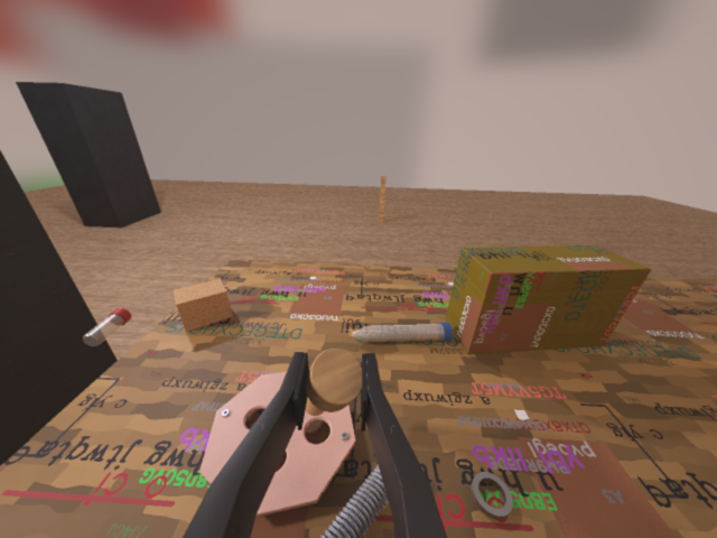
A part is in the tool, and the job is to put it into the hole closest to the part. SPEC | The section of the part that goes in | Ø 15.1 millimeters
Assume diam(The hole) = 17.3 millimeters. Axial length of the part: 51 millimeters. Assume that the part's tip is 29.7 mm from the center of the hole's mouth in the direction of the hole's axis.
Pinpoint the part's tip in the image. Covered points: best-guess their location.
x=315, y=403
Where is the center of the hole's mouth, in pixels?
x=317, y=430
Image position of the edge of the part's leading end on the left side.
x=305, y=404
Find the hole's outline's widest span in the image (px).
27 px
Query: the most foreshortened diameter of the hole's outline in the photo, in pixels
24 px
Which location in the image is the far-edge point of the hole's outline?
x=316, y=418
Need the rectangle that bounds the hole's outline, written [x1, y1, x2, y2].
[304, 418, 330, 443]
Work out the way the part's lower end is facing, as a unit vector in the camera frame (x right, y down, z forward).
[-0.33, 0.61, 0.72]
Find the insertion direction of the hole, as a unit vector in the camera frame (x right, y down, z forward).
[-0.02, 0.88, 0.47]
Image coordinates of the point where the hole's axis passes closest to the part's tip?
x=315, y=401
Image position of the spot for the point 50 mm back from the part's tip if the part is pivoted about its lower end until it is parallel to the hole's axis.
x=310, y=341
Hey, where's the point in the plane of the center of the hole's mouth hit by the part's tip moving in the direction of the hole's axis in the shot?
x=317, y=431
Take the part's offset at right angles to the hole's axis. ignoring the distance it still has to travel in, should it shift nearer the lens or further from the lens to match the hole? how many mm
further from the lens, 1 mm
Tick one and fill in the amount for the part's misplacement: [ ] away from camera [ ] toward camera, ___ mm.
Toward camera, 1 mm
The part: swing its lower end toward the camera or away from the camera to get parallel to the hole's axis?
Toward
